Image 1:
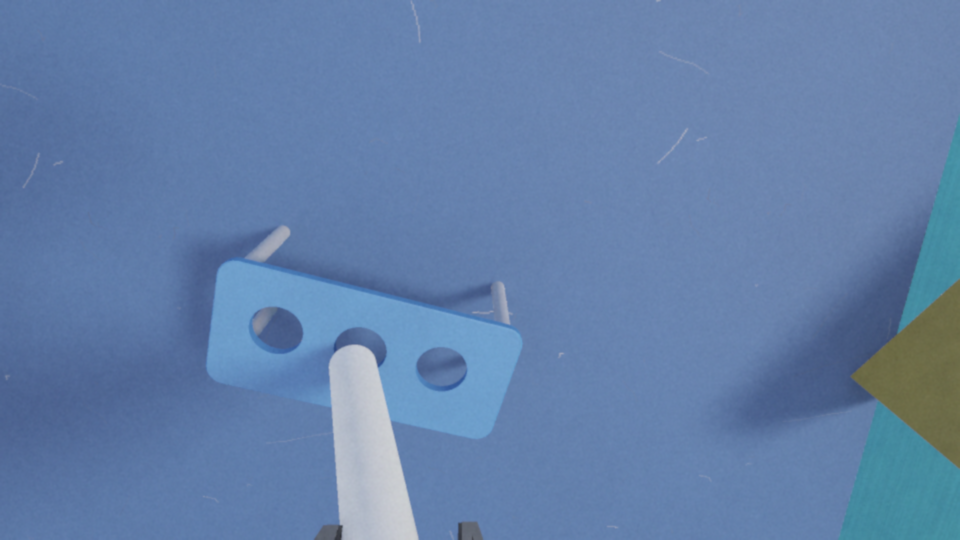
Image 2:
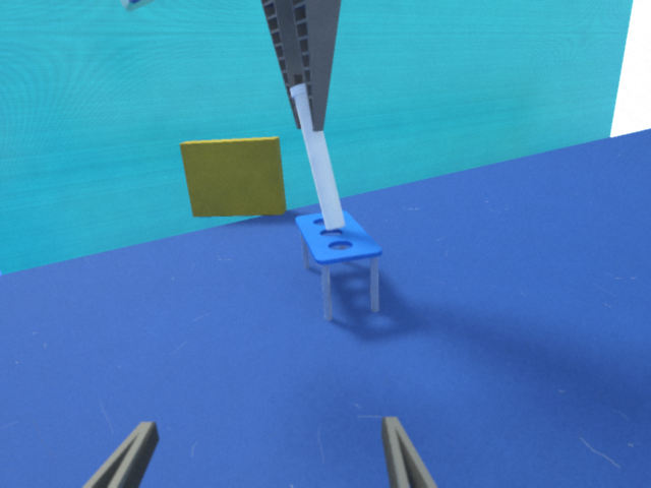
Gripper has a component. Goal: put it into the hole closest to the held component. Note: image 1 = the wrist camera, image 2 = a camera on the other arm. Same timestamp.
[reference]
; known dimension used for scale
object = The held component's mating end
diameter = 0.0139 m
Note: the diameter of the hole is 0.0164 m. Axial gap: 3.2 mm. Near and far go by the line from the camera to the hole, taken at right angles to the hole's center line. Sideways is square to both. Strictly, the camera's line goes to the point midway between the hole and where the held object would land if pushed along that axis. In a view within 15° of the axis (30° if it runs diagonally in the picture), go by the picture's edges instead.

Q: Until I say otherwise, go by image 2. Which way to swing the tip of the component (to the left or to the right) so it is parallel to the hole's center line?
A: Left
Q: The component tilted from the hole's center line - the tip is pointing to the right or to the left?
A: Right
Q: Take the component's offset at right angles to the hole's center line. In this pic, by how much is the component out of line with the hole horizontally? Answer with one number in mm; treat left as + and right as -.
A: -3.5 mm
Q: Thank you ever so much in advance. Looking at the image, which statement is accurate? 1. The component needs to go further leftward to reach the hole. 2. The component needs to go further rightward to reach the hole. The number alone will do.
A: 1
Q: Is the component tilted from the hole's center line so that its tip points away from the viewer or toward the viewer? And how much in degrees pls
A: Toward, 12°
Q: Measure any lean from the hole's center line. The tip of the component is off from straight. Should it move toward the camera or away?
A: away
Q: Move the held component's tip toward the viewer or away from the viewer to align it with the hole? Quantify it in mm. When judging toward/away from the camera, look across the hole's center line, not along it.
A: Away, 0.4 mm
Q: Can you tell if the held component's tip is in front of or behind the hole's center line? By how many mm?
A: In front, 0.4 mm
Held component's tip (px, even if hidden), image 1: [352, 364]
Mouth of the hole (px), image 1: [360, 350]
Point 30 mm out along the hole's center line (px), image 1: [339, 409]
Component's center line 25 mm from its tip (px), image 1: [359, 408]
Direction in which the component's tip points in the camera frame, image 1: [-0.28, -0.31, 0.91]
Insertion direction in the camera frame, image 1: [-0.02, -0.37, 0.93]
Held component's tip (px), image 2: [336, 228]
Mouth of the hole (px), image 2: [331, 232]
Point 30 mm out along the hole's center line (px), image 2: [328, 191]
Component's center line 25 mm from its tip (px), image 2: [327, 193]
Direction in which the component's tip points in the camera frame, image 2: [0.23, 0.96, 0.13]
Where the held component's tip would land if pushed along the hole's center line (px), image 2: [336, 232]
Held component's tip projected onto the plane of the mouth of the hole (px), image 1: [354, 358]
